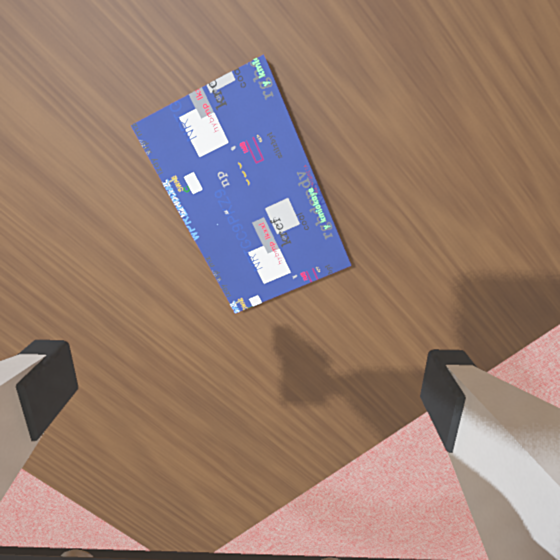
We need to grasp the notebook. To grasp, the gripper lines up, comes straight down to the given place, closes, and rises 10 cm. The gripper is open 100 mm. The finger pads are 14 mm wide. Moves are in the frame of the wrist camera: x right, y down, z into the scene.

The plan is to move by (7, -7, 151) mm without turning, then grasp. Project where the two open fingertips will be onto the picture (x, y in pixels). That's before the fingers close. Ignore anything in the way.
(203, 305) and (351, 309)

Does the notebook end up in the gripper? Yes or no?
No
